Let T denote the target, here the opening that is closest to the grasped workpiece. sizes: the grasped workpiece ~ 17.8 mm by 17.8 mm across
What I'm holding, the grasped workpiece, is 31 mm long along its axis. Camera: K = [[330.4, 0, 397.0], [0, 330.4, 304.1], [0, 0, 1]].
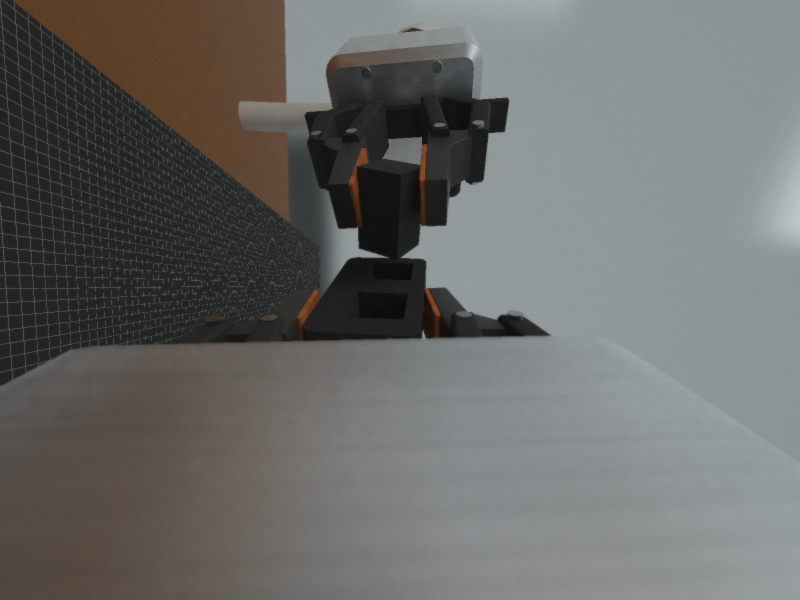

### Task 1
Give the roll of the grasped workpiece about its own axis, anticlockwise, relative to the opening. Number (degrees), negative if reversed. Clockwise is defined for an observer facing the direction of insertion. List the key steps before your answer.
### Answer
Across its tip, its midline runs from (371, 241) to (408, 252)
Matched to the opening, that would run from (367, 244) to (411, 248)
So it's rolled about 24° clockwise
So: -24
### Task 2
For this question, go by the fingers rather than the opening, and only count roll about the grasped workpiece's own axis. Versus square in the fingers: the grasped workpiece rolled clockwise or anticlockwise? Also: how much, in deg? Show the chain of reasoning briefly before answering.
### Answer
Across its tip, its midline runs from (371, 241) to (408, 252)
Square in the fingers, that would run from (367, 244) to (411, 248)
So it's rolled about 25° clockwise
So: Clockwise, 25°
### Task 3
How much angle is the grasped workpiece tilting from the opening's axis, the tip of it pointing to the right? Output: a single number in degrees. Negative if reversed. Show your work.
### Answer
Tip at (389, 246)
30 mm back along its center line: (391, 168)
If it were straight, that would be at (387, 166)
The difference has a component of 4.8 px to the right
At about 2.79 px/mm, that's 4.8 / 2.79 = 1.7 mm
Its back end leans asin(1.7 / 30) = 3° that way, so its tip points to the left
So: -3
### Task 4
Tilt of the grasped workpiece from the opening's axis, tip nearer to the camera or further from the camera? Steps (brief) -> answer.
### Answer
If it were straight, the grasped workpiece would be seen about 72° from end-on
It's seen about 66° from end-on
Its back end leans 72 - 66 = 6° nearer to the camera, so its tip points further from the camera
So: Further
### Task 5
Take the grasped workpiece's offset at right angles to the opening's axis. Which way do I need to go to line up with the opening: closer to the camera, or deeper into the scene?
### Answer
Deeper into the scene.
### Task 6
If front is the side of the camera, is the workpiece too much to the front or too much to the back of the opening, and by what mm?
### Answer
Too much to the front, 2.2 mm.
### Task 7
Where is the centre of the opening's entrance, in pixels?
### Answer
(390, 270)
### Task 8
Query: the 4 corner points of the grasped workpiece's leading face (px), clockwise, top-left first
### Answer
(358, 248), (382, 234), (418, 244), (397, 260)
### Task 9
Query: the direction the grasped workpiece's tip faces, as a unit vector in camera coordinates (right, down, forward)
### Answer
[-0.05, 0.83, 0.56]
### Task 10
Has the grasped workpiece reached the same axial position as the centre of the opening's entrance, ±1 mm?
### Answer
No
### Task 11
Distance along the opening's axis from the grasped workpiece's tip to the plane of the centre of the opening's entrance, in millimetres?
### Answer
11.4 mm
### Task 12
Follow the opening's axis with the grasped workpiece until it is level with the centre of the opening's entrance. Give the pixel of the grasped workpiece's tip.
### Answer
(390, 272)
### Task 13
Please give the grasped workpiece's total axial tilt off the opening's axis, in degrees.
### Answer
8°
